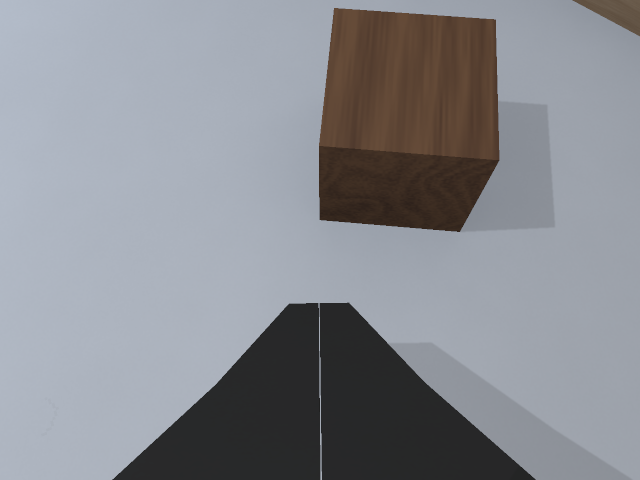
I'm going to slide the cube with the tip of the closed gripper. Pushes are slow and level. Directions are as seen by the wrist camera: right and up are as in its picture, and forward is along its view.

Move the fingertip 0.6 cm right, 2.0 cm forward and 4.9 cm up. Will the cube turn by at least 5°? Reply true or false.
true

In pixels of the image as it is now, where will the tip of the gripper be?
[341, 119]

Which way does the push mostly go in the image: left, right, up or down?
up

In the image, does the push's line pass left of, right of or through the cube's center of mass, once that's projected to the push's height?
Left of it
